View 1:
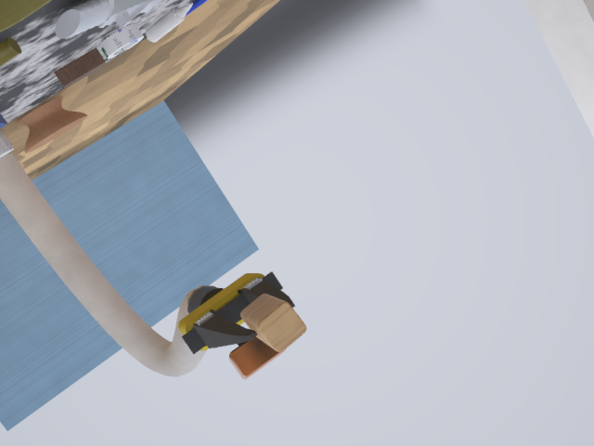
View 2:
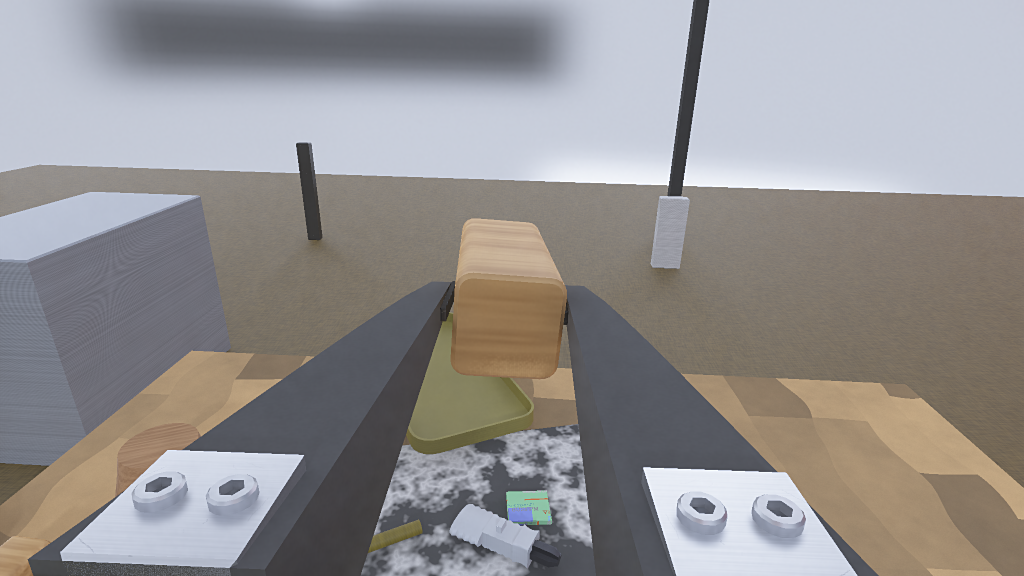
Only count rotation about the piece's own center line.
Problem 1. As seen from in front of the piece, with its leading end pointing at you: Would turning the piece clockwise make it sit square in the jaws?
Yes
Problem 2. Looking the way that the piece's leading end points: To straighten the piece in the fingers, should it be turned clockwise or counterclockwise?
Counterclockwise
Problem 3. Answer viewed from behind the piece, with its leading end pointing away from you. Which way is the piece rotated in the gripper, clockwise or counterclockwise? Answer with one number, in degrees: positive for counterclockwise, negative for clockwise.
-4.2
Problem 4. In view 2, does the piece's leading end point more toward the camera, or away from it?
Away
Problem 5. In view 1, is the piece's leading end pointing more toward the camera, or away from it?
Toward
